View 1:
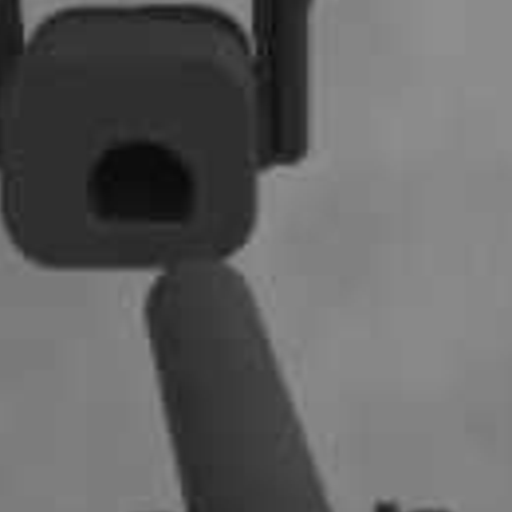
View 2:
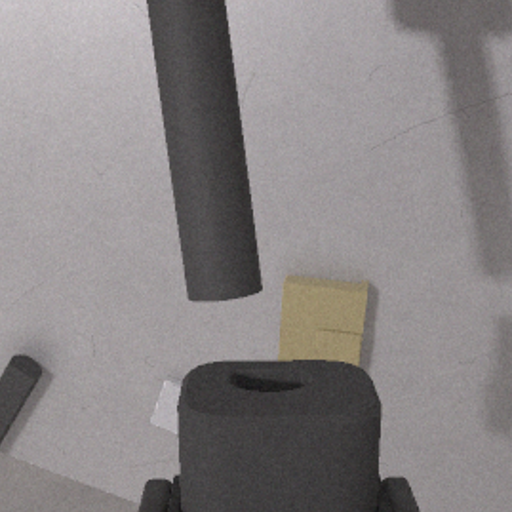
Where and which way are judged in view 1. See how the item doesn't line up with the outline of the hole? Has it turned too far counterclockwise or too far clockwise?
counterclockwise

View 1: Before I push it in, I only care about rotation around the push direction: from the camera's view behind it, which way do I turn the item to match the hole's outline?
Clockwise

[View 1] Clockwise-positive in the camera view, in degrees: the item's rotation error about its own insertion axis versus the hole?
-20°

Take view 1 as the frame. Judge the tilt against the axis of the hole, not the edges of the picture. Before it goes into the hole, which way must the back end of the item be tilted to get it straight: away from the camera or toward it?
The back end must be tilted 3° toward the camera.

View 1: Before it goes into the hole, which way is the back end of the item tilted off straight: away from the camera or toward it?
The back end is tilted 3° away from the camera.

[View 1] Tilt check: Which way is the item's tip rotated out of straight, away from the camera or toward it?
The tip is rotated 3° toward the camera.

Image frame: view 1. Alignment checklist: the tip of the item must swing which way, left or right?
right

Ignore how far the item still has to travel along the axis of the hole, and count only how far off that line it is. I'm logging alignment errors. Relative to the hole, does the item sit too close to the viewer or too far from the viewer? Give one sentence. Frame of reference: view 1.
It sits too far from the viewer.

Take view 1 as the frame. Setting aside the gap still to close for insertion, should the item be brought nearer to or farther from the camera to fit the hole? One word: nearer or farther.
nearer

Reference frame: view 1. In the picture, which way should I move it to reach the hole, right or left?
left

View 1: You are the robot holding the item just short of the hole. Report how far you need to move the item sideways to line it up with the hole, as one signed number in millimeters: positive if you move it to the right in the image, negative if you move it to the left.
-8 mm

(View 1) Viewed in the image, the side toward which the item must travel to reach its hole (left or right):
Left
